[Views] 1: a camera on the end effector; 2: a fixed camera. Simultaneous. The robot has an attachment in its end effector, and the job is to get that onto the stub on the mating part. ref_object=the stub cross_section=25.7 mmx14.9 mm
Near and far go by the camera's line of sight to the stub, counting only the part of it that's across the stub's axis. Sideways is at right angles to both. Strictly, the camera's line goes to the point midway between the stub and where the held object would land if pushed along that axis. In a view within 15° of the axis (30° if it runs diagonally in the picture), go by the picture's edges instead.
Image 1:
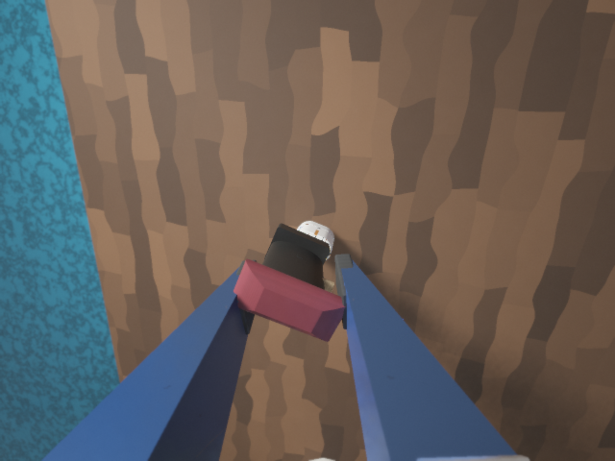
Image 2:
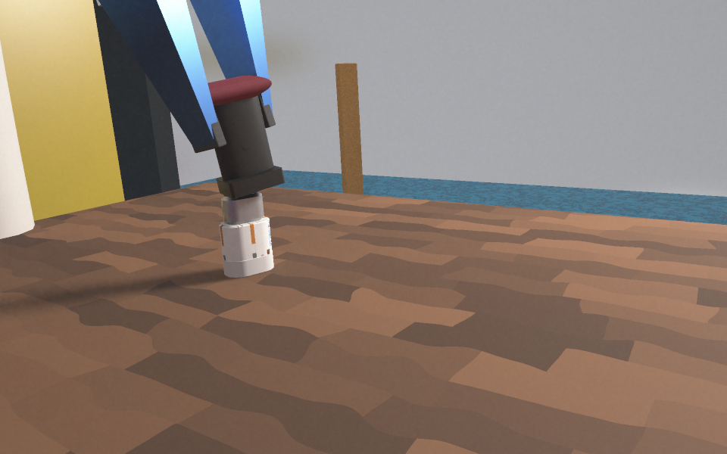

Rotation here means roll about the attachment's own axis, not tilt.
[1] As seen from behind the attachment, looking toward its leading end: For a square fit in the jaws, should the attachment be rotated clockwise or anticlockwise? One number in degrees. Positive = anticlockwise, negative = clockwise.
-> 28.5

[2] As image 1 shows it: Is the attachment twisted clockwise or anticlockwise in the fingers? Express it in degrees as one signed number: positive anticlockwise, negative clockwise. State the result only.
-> -28.5

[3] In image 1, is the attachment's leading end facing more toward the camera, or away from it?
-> Away

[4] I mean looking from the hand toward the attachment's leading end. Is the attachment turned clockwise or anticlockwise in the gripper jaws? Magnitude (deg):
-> Clockwise, 28.5°
